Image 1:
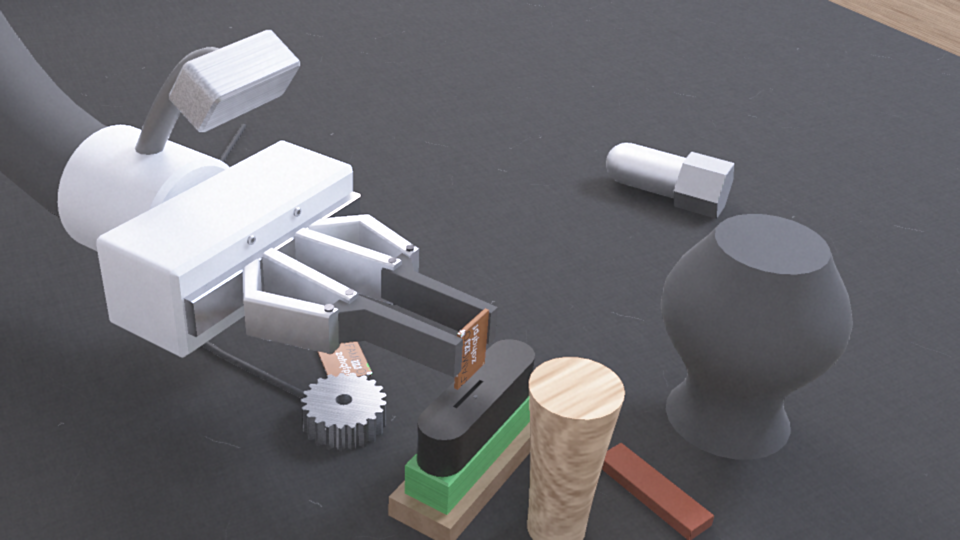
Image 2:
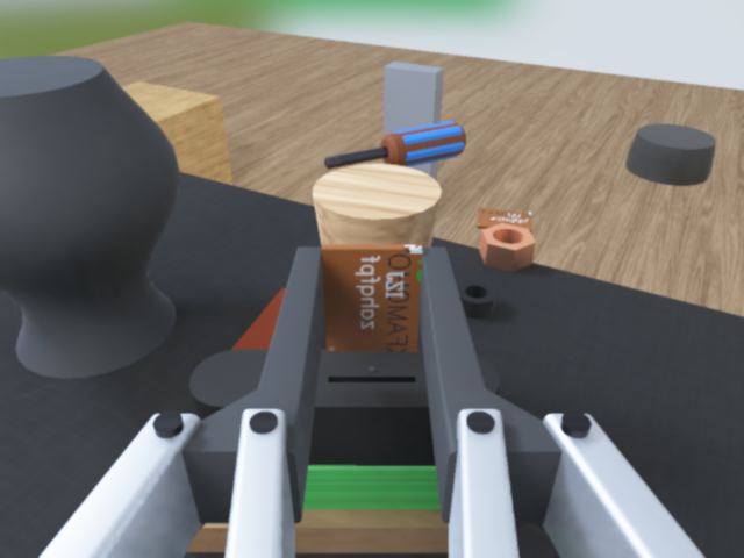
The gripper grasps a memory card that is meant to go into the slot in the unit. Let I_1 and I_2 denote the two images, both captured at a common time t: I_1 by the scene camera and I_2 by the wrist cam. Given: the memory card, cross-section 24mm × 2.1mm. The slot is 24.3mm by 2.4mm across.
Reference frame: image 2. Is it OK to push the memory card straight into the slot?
Yes. It's lined up and straight, so push it straight in.
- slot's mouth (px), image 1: x=468, y=393
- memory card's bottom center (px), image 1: x=469, y=376
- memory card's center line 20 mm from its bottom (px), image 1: x=471, y=342
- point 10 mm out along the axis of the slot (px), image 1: x=469, y=377
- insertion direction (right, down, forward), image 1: [-0.06, 0.83, 0.55]
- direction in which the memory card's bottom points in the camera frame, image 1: [-0.06, 0.83, 0.55]
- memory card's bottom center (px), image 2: x=371, y=349
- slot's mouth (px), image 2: x=371, y=379
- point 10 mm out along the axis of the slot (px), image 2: x=371, y=352
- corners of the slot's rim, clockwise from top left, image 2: x=328, y=376, x=415, y=376, x=415, y=382, x=327, y=382
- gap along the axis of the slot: 10.9 mm
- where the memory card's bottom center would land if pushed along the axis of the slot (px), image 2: x=371, y=379
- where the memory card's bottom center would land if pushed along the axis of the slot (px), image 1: x=468, y=393
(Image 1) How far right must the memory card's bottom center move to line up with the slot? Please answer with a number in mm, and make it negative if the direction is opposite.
0.0
